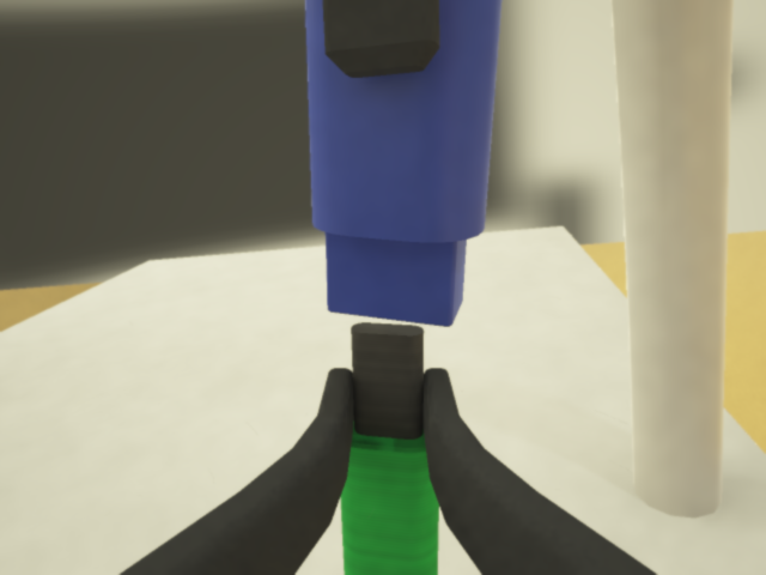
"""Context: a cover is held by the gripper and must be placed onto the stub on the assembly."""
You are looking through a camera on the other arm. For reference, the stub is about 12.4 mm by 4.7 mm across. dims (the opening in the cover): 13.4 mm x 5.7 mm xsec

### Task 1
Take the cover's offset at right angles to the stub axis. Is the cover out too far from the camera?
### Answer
No

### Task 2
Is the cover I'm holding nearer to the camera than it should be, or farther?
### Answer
It's nearer than it should be.

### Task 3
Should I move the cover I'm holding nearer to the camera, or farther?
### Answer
I should move it farther.

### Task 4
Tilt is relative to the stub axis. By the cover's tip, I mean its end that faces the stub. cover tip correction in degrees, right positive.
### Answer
2

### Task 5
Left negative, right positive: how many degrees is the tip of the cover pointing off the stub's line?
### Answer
-2°

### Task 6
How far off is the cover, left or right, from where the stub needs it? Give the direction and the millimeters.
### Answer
1.5 mm right

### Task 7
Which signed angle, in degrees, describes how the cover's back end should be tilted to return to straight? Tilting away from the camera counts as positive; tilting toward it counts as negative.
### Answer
+2°

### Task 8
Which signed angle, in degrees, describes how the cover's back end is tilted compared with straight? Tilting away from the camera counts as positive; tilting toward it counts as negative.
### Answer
-2°

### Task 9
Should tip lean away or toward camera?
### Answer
toward

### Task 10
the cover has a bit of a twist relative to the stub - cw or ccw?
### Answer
cw

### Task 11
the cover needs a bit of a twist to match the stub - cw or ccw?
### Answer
ccw

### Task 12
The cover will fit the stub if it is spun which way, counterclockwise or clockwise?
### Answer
counterclockwise
